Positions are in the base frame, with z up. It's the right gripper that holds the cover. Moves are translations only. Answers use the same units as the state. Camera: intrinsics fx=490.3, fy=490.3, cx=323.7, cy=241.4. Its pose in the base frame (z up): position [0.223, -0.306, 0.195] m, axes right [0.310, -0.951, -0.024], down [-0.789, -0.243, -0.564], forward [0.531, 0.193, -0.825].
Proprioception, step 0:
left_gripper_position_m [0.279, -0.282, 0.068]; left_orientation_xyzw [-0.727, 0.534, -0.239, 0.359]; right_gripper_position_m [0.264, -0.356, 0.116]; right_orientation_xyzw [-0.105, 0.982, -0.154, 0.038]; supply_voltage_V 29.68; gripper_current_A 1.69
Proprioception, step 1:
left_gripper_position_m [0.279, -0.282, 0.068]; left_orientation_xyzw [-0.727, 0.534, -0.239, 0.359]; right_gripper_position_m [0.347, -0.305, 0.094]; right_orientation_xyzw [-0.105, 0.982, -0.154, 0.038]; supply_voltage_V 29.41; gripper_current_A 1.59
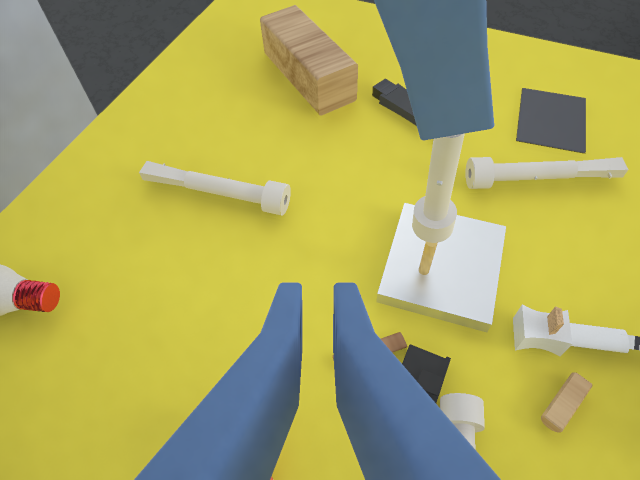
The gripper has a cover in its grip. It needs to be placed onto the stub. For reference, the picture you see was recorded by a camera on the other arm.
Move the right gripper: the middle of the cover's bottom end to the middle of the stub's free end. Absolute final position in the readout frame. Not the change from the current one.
[0.347, -0.306, 0.082]
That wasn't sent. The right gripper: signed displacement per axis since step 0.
[0.083, 0.051, -0.022]
